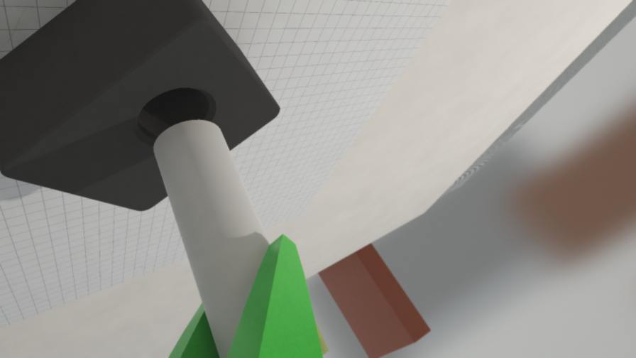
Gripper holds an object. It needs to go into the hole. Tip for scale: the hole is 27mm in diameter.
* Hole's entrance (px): [177, 118]
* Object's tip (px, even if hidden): [188, 141]
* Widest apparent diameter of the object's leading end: 63 px
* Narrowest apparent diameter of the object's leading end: 37 px
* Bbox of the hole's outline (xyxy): [139, 91, 211, 142]
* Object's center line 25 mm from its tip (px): [209, 196]
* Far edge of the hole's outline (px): [187, 137]
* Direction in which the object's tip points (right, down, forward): [-0.43, -0.79, 0.44]
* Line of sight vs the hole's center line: 52°
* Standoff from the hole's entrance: 0.0096 m
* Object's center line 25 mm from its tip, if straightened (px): [217, 195]
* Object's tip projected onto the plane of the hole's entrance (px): [178, 122]
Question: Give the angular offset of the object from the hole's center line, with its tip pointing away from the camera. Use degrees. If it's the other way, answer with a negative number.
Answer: 3
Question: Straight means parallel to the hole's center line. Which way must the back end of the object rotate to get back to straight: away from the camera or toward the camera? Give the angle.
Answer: Away from the camera, 3°
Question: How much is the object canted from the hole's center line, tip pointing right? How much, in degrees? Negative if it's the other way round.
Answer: 6
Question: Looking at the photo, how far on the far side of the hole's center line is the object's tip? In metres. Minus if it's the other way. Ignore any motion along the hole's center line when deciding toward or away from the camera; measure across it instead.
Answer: 0.0022
